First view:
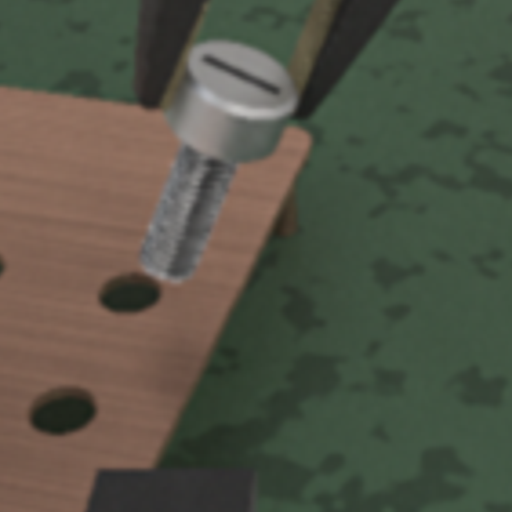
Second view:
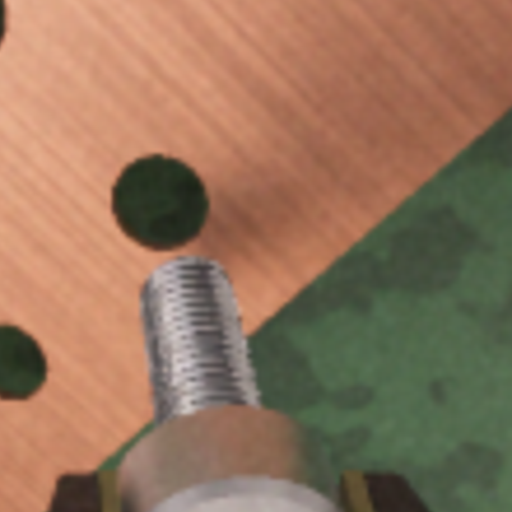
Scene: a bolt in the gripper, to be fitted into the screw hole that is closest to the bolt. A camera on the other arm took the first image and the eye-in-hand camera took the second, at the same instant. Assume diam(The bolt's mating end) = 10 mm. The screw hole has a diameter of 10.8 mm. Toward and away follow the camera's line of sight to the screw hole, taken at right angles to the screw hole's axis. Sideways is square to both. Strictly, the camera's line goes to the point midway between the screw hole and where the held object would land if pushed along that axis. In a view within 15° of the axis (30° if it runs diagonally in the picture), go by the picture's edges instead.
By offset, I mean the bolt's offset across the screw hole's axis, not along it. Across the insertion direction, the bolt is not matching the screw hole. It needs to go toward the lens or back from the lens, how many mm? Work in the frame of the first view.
Back from the lens, 4 mm.

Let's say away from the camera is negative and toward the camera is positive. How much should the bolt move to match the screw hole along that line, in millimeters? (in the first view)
-4 mm

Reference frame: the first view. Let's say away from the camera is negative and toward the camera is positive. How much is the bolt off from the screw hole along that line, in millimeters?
+4 mm

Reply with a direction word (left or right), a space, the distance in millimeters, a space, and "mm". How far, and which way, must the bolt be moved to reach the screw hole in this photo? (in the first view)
left 7 mm

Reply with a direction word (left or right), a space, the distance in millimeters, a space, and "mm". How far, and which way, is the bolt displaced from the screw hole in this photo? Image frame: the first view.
right 7 mm

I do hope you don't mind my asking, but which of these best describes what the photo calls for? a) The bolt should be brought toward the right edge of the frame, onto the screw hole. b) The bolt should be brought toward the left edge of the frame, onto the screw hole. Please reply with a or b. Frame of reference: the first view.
b

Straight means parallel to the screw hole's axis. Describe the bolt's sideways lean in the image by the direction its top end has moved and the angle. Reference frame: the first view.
Right, 21°
